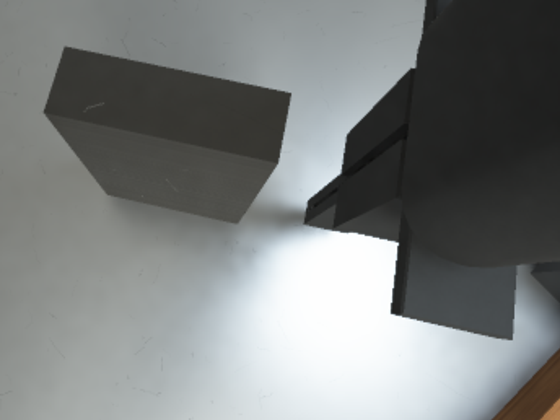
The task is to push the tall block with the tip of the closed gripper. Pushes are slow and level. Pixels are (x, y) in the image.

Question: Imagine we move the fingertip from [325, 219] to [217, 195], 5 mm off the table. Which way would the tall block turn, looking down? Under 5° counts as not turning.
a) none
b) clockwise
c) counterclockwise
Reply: a
